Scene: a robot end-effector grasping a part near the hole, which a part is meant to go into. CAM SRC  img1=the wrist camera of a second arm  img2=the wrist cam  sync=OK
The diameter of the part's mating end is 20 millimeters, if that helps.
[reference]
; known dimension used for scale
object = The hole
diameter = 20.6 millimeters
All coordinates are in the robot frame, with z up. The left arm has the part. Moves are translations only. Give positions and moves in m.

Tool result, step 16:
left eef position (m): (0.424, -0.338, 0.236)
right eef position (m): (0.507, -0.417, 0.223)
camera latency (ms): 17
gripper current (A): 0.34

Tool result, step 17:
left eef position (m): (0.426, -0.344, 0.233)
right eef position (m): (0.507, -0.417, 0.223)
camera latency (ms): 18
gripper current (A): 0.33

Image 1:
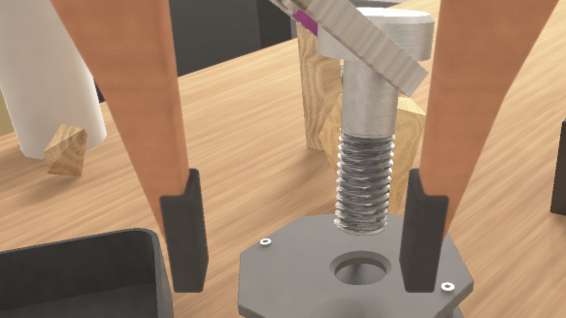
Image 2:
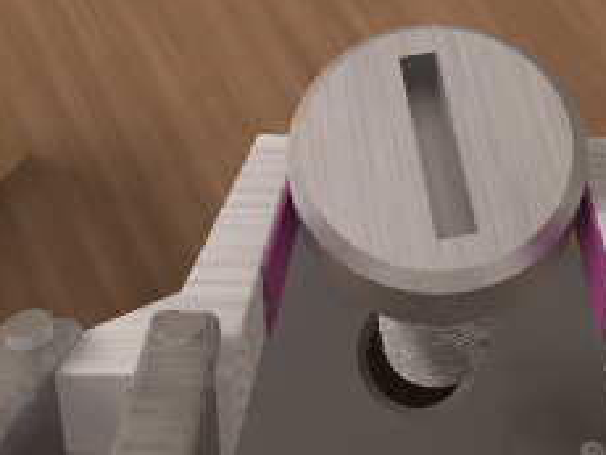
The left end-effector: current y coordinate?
-0.344
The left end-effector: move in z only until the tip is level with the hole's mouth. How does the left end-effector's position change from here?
(0.000, 0.000, -0.020)
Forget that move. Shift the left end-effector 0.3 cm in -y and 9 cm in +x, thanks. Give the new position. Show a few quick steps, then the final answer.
Now at (0.426, -0.344, 0.233)
Move by (0.090, -0.003, 0.000)
x: 0.426 + 0.090 = 0.516
y: -0.344 - 0.003 = -0.347
z: 0.233 + 0.000 = 0.233
Answer: (0.516, -0.347, 0.233)
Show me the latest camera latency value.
18 ms
